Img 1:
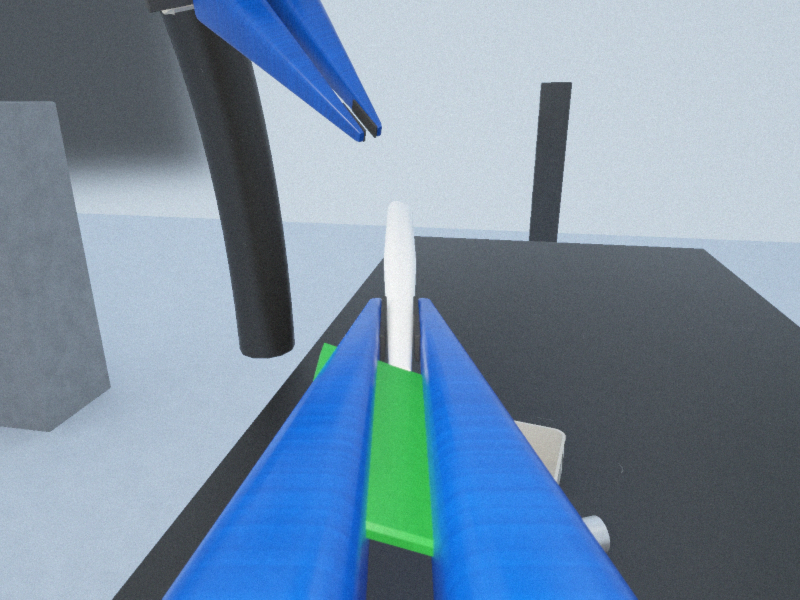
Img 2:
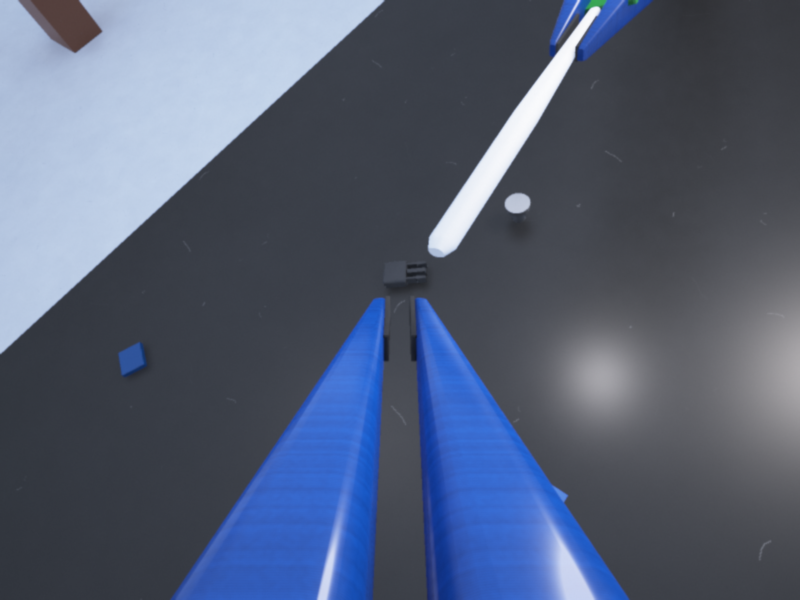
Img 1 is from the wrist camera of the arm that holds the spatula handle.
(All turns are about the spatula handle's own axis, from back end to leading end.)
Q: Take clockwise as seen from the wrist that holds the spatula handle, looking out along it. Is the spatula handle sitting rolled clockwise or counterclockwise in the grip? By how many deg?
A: 21° clockwise

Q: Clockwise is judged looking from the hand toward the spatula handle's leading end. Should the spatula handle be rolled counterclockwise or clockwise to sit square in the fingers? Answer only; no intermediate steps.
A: counterclockwise

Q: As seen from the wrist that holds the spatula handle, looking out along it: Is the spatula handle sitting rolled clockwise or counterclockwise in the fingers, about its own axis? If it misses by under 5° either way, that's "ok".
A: clockwise

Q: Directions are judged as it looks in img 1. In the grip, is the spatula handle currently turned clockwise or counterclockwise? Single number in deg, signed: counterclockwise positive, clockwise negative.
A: -21
